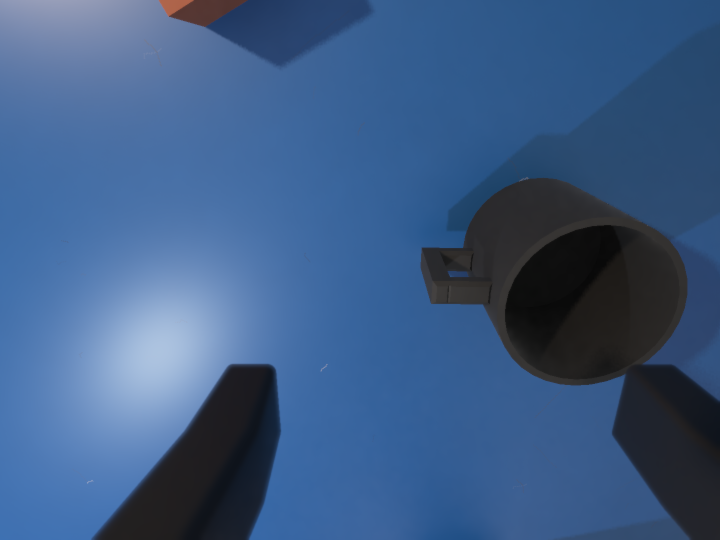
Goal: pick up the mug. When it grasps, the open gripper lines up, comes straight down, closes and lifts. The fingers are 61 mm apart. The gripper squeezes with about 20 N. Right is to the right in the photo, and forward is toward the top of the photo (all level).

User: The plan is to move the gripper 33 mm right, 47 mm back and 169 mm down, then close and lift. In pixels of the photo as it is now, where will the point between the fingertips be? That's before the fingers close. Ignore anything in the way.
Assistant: [452, 277]

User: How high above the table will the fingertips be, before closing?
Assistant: 35 mm

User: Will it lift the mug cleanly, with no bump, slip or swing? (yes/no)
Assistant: yes

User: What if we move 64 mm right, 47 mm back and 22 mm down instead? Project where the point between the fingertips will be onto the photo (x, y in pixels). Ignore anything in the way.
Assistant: [671, 500]

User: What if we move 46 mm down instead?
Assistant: [419, 293]
